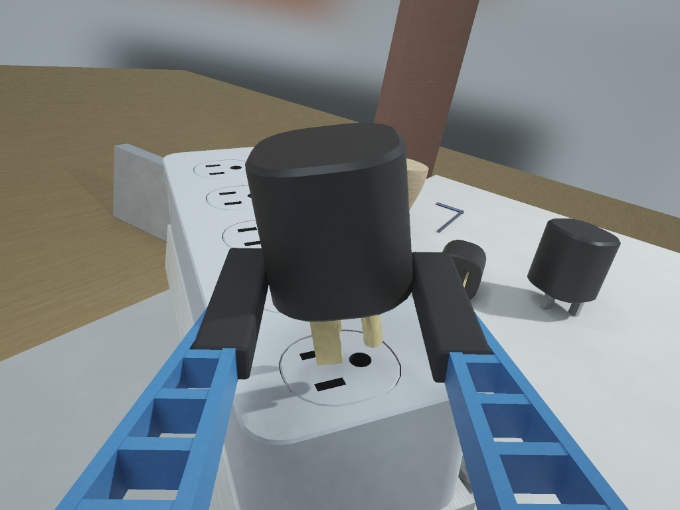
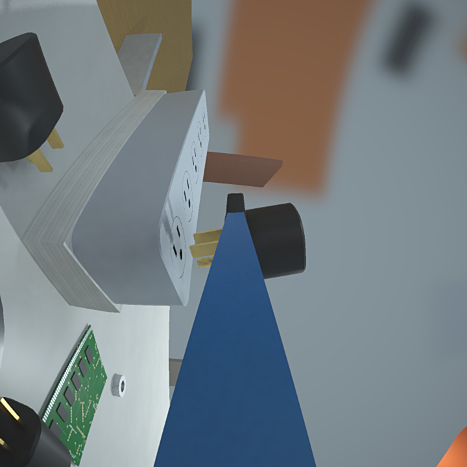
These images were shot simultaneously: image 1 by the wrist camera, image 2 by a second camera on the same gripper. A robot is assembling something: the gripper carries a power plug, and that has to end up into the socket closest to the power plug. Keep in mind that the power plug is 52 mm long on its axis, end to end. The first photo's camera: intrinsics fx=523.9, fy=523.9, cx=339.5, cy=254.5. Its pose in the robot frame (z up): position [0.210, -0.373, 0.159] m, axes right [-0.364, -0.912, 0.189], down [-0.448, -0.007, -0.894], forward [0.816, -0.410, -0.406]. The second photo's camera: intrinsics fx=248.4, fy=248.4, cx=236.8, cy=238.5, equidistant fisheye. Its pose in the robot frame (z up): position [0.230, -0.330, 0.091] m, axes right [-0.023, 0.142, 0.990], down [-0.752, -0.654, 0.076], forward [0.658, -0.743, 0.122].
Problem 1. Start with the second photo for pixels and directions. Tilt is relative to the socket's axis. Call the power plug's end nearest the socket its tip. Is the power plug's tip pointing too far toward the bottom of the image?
Yes
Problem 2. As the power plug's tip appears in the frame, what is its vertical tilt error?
Tip tilted down
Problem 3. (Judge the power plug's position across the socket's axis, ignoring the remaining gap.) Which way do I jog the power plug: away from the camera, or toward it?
away
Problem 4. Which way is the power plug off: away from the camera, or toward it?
toward
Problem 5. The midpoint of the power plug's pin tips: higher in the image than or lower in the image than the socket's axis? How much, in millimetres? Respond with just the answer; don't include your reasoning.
3.6 mm lower
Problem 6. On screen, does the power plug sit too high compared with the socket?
No
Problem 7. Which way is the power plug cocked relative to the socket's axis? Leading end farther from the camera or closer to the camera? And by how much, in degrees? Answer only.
4° farther
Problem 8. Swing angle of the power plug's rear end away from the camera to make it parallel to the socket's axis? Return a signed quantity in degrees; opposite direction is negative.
4
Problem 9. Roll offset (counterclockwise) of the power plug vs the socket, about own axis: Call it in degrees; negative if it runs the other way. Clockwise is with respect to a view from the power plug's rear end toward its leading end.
-21
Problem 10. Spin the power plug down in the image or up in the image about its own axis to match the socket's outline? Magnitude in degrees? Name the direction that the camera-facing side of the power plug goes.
21° down
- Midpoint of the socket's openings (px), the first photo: (340, 364)
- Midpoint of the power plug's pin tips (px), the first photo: (350, 345)
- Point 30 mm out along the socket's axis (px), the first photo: (343, 266)
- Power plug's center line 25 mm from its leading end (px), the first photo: (339, 258)
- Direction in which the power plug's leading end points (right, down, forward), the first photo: [0.11, 0.88, 0.46]
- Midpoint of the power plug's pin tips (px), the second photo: (195, 253)
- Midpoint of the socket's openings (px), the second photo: (178, 247)
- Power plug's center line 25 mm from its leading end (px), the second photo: (244, 246)
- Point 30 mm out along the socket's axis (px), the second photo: (236, 245)
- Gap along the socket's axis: 8.9 mm
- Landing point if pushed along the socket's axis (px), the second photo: (178, 254)
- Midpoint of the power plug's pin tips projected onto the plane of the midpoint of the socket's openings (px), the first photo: (348, 372)
